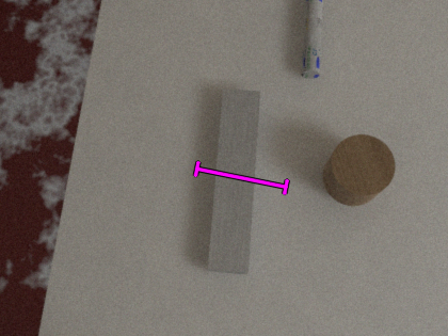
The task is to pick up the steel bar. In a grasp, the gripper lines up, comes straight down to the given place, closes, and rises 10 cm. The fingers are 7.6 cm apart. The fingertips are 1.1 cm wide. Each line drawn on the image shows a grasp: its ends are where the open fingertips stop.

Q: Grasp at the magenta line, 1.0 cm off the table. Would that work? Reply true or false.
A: true
